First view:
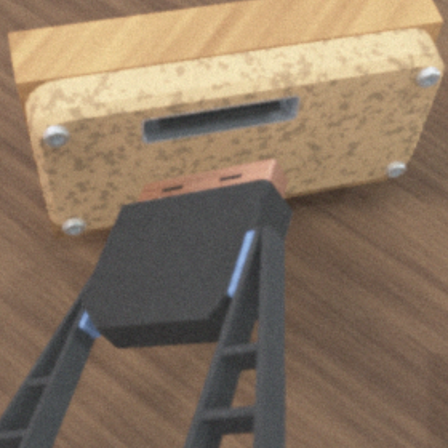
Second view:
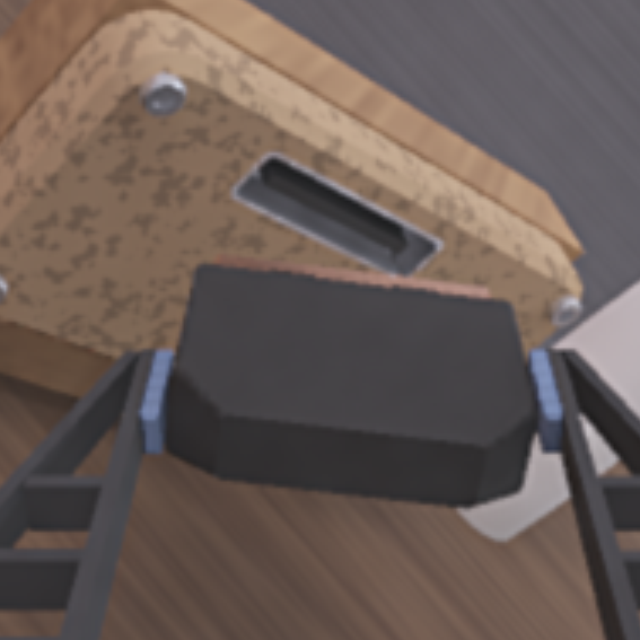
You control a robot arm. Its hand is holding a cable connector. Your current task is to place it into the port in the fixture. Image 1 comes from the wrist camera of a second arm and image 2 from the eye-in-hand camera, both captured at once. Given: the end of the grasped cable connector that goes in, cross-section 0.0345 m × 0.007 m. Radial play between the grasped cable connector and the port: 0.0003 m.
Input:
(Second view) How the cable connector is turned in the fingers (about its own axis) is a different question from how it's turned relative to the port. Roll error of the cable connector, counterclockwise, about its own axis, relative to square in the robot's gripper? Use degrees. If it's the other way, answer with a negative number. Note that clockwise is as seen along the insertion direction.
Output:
-8.0
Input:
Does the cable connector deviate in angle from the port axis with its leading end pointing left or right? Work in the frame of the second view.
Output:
right
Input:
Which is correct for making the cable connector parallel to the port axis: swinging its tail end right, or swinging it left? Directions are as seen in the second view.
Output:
right
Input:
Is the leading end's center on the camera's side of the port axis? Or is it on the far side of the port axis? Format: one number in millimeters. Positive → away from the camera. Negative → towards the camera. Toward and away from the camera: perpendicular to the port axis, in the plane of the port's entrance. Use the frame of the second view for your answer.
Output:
-4
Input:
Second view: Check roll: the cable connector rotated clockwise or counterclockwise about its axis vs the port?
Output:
counterclockwise
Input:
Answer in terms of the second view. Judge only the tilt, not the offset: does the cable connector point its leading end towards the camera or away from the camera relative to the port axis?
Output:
away
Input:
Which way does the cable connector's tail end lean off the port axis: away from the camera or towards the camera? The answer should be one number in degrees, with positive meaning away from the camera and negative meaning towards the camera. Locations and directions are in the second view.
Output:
-27.8
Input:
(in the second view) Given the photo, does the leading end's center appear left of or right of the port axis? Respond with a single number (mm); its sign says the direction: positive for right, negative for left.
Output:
-3
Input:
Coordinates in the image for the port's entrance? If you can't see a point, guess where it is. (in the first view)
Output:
[221, 119]
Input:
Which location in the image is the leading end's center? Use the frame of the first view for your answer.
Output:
[213, 181]
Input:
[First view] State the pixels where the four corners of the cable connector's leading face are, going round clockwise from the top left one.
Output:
[142, 183], [274, 157], [290, 179], [160, 203]
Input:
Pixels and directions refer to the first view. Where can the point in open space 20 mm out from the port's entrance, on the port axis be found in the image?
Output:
[243, 191]
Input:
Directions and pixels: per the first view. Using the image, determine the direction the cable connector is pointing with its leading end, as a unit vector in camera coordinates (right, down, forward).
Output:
[0.25, -0.80, 0.55]
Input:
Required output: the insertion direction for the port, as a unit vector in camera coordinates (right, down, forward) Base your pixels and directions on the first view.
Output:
[-0.25, -0.84, 0.48]
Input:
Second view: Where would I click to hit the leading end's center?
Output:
[349, 294]
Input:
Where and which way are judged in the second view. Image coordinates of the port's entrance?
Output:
[342, 220]
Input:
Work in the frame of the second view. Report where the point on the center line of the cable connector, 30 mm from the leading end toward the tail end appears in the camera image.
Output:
[350, 418]
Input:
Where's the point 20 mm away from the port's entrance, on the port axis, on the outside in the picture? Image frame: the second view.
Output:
[395, 328]
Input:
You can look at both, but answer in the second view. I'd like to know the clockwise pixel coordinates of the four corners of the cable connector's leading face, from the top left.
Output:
[215, 252], [490, 286], [480, 335], [210, 302]
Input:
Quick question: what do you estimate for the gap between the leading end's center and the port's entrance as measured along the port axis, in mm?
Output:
16 mm
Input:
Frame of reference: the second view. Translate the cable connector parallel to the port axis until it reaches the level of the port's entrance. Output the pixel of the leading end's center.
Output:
[310, 211]
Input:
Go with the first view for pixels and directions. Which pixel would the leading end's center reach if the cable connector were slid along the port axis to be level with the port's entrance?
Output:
[197, 126]
